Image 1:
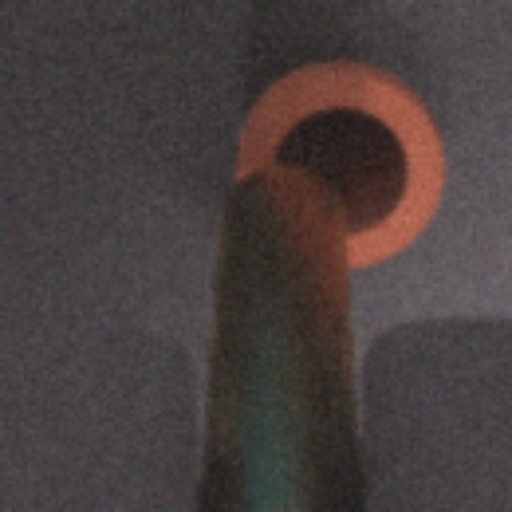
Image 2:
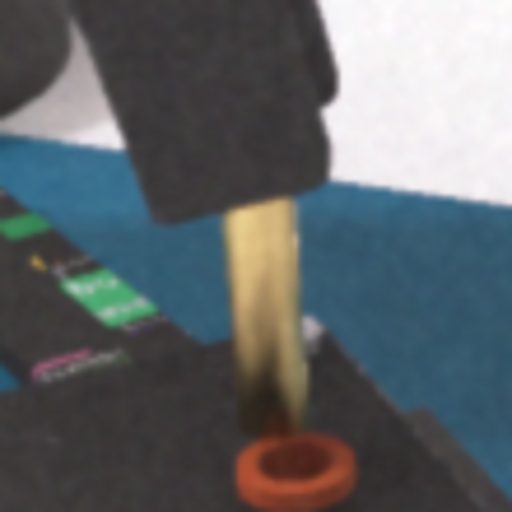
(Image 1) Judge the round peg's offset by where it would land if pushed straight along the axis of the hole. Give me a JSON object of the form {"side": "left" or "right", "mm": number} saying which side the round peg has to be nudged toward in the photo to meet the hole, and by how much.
{"side": "right", "mm": 2.7}
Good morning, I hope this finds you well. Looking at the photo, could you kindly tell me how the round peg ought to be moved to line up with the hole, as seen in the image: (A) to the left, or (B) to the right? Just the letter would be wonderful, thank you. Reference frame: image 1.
B
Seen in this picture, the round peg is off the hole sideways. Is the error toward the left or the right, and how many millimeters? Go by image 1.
Toward the left, 2.7 mm
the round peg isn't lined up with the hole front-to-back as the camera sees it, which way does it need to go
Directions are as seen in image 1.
forward, toward the camera
